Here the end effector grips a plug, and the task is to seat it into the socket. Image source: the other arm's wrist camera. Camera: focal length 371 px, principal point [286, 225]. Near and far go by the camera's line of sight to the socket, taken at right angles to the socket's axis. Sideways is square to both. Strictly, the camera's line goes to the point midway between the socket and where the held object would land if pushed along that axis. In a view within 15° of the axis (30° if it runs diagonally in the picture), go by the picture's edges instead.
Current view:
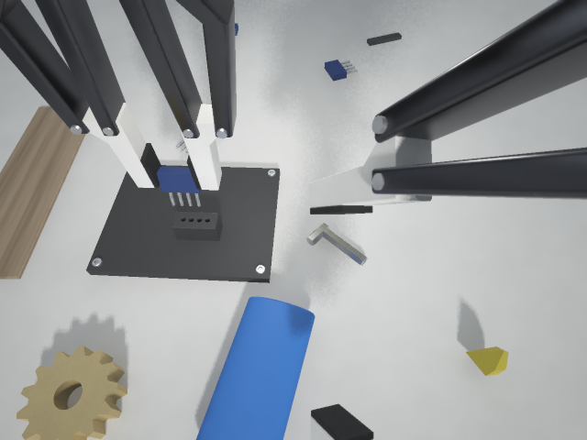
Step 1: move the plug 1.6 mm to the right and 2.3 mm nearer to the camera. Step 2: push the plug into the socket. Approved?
No. Swing the plug's upper end 6 degrees to the left and 11 degrees nearer to the camera, pivoting on its leading end. Then make that move, and slide it straight in.
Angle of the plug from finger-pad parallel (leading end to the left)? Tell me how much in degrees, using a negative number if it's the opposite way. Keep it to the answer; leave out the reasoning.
0
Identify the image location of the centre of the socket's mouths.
[195, 219]
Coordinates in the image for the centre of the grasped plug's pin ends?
[186, 205]
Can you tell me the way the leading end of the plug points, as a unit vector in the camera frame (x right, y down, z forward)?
[0.01, 0.72, 0.69]
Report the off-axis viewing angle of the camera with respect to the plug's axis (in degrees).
52
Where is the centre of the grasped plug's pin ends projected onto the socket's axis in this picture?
[190, 206]
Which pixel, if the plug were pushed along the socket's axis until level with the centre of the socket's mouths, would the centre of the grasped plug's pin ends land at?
[191, 218]
